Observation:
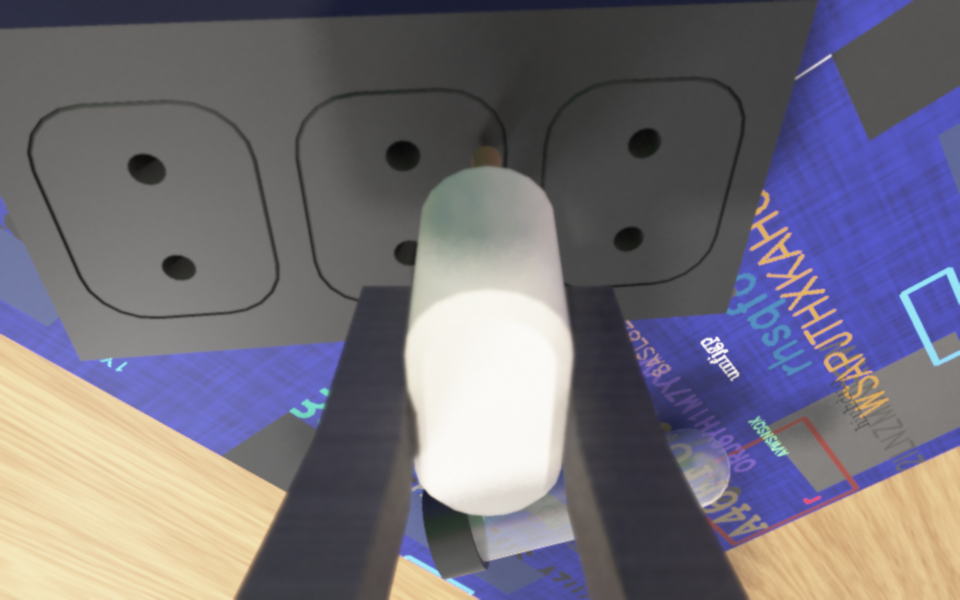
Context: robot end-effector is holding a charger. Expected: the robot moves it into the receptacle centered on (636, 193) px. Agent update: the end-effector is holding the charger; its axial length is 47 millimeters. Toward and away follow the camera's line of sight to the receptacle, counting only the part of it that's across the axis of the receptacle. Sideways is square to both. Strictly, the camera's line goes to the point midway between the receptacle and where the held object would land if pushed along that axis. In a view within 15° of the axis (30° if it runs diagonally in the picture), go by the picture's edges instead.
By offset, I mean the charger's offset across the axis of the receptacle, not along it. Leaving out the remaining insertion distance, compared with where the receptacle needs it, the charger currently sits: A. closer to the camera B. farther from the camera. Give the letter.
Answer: A
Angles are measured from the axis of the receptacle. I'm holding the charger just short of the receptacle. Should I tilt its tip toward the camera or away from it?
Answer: Toward the camera.
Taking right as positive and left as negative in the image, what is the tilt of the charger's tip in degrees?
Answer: 5.4°
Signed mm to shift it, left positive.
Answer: -24.2 mm
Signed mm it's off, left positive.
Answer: 24.2 mm
